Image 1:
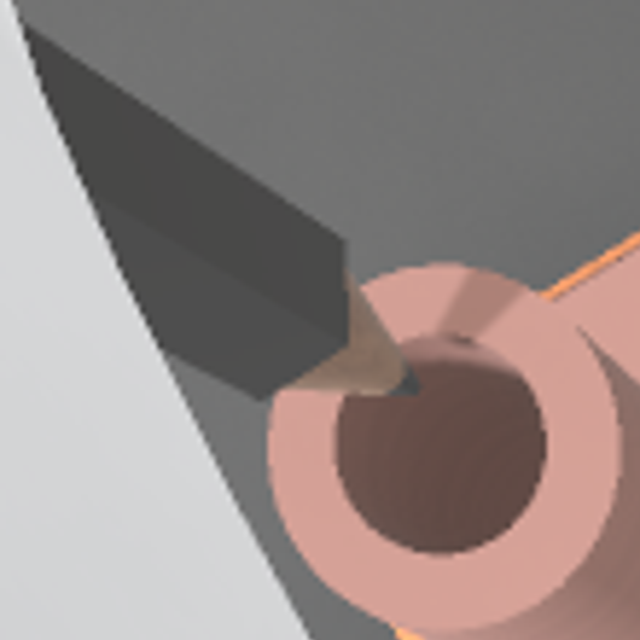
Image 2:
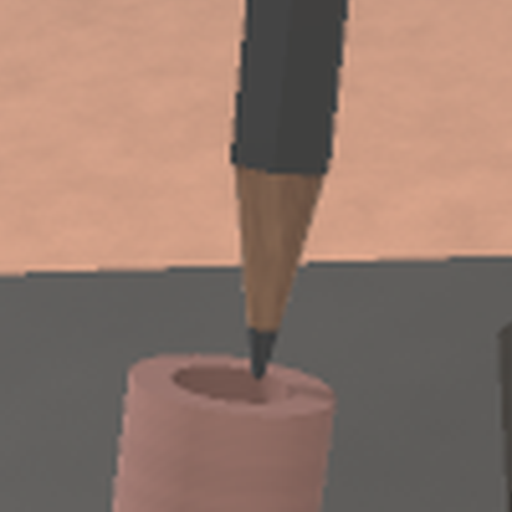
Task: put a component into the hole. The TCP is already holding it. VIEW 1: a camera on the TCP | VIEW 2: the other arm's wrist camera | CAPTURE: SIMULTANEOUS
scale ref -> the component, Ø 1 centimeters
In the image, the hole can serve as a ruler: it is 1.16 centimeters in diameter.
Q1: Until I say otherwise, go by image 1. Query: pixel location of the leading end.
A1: [412, 386]

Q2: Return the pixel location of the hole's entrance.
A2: [438, 442]

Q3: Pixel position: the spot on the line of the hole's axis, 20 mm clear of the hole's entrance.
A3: [307, 354]

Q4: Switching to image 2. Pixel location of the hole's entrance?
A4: [233, 384]

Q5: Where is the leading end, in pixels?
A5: [257, 378]

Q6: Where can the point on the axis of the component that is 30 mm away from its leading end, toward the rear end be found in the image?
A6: [291, 58]

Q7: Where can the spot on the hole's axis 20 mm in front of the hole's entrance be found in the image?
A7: [261, 172]

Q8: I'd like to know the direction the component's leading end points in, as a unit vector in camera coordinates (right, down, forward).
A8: [-0.12, 0.97, 0.22]

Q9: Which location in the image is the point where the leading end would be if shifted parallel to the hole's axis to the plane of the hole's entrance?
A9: [257, 380]

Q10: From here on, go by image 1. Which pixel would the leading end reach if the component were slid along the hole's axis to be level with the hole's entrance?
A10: [413, 387]

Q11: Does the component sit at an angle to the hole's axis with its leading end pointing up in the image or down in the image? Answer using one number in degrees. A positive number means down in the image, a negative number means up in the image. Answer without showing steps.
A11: 0

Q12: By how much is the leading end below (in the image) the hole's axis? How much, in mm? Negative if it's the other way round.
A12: -3.1

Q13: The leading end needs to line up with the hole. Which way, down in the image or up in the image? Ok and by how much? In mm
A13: down, 3.1 mm

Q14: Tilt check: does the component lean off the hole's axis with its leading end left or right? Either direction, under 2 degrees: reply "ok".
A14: right

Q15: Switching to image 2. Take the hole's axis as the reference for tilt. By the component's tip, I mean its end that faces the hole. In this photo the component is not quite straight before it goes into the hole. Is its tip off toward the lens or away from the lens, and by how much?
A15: Toward the lens, 2°
